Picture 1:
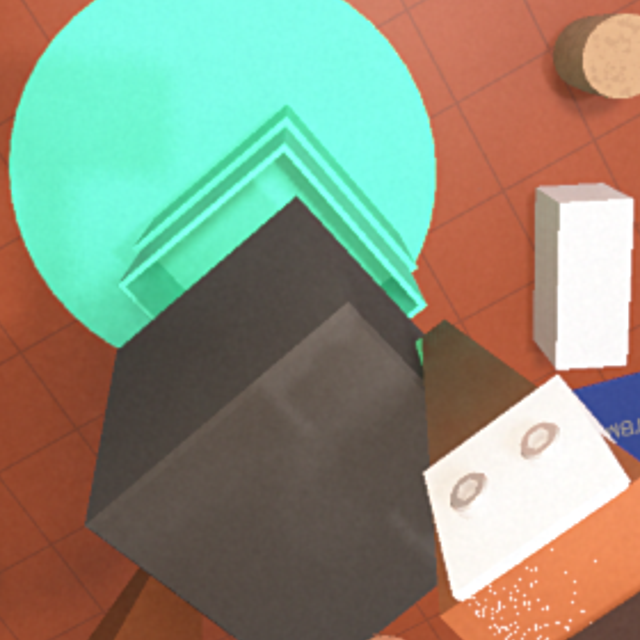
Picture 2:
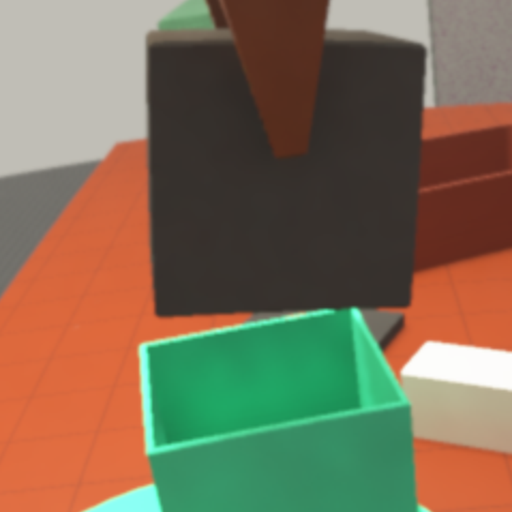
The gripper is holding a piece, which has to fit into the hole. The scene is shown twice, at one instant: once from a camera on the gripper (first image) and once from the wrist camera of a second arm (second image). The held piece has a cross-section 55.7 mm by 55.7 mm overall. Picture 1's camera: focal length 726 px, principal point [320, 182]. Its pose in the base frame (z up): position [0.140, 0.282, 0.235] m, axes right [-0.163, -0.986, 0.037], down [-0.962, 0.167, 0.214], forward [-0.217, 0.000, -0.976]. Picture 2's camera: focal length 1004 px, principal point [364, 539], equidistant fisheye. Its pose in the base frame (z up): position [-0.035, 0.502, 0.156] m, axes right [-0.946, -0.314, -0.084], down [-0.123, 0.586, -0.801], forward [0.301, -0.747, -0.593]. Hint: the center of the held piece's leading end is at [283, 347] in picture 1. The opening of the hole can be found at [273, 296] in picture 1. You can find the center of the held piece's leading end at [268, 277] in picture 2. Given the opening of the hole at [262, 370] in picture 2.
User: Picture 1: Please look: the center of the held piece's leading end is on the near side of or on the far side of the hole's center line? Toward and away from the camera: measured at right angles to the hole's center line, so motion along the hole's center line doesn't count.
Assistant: Far side
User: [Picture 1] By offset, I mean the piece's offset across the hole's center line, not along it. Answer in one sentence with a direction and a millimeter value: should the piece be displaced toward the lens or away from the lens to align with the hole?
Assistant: It should be displaced 3.6 mm toward the lens.
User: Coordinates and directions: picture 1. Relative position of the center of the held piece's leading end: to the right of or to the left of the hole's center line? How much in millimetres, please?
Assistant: 3.1 mm right
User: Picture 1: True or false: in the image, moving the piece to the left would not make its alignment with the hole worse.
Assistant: True
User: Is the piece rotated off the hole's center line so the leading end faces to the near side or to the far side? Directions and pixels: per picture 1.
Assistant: Near side
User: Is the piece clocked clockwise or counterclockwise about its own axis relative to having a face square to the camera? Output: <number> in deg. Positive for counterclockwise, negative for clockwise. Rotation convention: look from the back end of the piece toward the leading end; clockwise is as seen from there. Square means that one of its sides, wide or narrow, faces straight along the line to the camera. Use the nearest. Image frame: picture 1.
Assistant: 28
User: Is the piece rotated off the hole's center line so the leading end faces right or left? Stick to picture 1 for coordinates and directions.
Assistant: Left
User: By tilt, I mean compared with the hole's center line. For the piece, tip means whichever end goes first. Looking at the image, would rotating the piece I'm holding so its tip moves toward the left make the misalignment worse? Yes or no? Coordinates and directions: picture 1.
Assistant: Yes
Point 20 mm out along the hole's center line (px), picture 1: [271, 325]
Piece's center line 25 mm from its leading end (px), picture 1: [297, 405]
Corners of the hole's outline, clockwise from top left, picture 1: [124, 286], [284, 151], [419, 305], [263, 429]
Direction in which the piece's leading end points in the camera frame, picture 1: [-0.17, -0.28, 0.94]
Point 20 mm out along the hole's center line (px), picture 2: [251, 296]
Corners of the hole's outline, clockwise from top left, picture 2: [145, 345], [350, 308], [402, 401], [153, 448]
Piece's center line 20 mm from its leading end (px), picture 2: [269, 195]
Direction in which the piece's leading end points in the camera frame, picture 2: [-0.04, 0.85, 0.52]
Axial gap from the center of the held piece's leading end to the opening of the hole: 24.4 mm
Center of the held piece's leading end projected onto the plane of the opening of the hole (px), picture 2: [281, 367]
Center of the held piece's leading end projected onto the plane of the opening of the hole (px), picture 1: [284, 308]
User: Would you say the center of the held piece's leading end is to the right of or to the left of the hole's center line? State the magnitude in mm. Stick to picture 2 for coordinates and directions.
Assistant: 4.8 mm right
